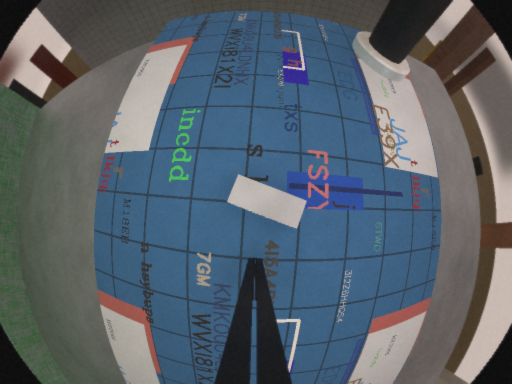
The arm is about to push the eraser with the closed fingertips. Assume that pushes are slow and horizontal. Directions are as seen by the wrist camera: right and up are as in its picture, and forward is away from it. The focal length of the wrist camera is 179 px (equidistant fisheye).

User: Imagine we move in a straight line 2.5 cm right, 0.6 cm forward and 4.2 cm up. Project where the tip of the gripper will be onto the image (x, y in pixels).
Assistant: [290, 202]

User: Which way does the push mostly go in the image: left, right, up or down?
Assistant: up

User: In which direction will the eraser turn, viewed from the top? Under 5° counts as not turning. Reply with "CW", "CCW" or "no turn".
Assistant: CCW

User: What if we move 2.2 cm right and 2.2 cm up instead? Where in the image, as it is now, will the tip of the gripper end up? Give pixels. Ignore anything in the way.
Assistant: [286, 231]

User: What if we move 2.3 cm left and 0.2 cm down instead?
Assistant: [223, 263]

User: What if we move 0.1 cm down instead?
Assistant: [255, 262]
